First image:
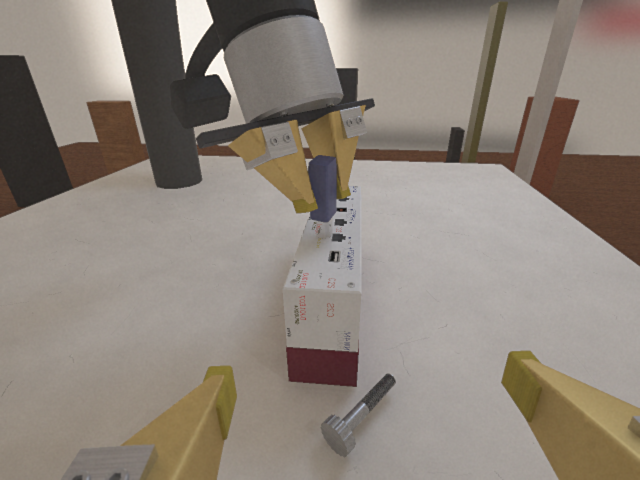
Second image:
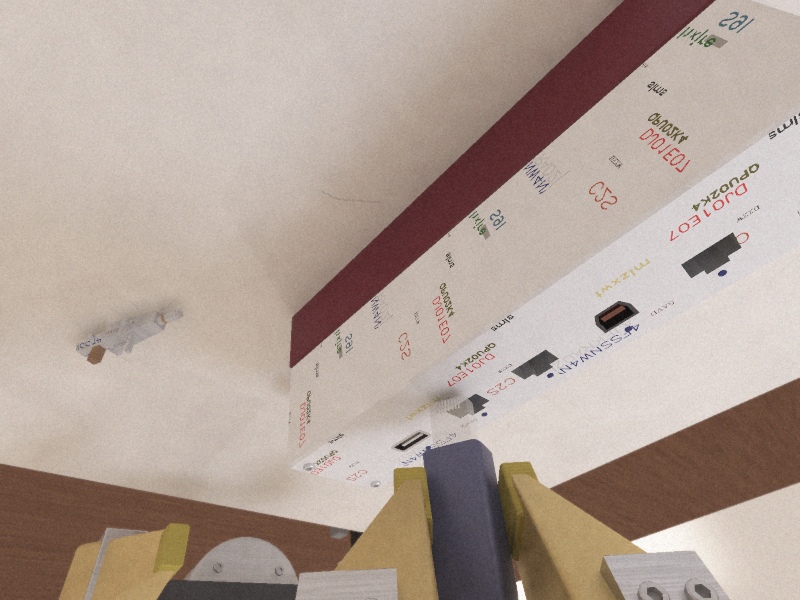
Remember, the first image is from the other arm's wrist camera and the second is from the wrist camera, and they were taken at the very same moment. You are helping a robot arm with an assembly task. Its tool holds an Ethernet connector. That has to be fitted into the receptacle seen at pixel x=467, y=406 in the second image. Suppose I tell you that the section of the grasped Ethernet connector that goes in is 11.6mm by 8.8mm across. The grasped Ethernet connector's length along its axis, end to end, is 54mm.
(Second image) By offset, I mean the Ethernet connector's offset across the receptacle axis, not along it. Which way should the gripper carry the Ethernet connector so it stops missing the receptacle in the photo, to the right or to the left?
It should carry it to the right.

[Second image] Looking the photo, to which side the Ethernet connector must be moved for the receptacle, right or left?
Right

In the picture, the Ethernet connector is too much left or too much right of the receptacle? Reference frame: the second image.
Too much left

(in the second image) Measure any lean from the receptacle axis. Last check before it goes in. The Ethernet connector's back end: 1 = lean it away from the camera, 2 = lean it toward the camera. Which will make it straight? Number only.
2

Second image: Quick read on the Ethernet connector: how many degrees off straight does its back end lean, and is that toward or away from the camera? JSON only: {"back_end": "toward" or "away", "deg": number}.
{"back_end": "away", "deg": 4}

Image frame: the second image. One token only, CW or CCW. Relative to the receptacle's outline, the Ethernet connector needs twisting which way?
CCW

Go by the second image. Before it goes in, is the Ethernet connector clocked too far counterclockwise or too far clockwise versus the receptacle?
clockwise

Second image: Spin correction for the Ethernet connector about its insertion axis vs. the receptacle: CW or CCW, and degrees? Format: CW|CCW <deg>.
CCW 17

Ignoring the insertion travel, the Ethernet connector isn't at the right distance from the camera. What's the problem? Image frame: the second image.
It's too close to the camera.

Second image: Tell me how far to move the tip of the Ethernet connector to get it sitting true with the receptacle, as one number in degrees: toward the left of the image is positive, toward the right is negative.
6°

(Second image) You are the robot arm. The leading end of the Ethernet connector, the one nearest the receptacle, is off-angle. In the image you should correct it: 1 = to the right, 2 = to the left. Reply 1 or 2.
2

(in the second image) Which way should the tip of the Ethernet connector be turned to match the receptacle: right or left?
Left
